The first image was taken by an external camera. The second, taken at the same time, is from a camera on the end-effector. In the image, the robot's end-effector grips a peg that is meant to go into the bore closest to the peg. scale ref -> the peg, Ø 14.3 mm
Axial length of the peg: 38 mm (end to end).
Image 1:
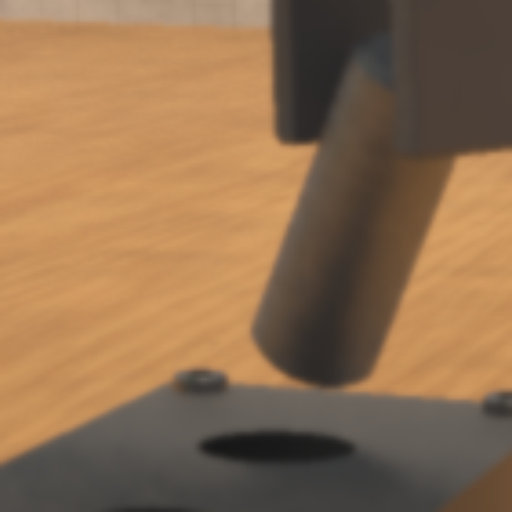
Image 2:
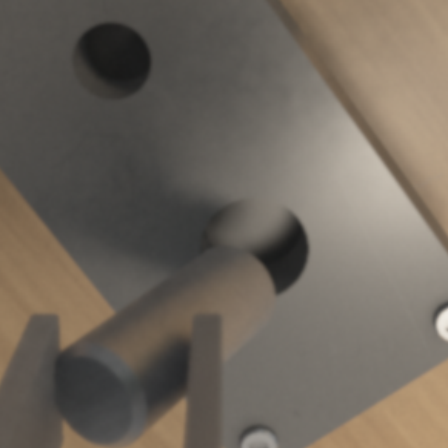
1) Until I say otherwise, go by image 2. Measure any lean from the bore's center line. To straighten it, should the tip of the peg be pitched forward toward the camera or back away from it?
The tip should be pitched back away from the camera.
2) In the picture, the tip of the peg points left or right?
right
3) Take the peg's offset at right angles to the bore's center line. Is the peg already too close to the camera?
No
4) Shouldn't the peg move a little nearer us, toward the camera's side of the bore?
Yes
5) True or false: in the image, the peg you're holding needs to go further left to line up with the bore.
False
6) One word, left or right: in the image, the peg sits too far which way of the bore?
left
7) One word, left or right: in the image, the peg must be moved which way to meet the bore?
right
